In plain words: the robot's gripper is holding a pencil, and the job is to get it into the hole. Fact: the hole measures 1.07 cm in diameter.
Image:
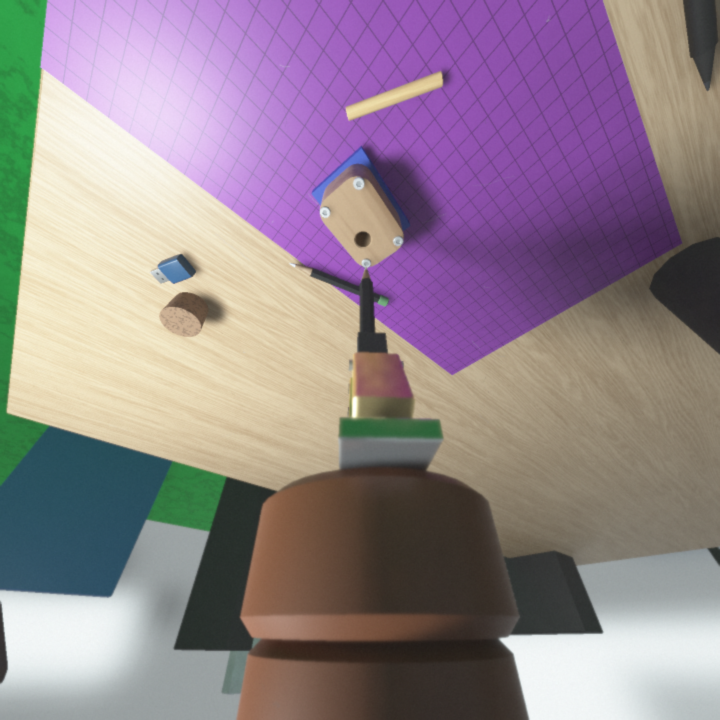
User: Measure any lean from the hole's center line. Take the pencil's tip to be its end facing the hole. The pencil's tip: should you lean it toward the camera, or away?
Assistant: away
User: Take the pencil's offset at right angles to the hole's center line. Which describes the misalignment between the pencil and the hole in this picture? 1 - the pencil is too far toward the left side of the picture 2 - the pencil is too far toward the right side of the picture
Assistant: 2
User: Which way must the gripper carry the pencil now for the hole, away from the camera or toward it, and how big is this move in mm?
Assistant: Toward the camera, 13.8 mm.
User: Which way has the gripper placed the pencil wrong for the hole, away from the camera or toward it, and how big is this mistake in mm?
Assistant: Away from the camera, 13.8 mm.
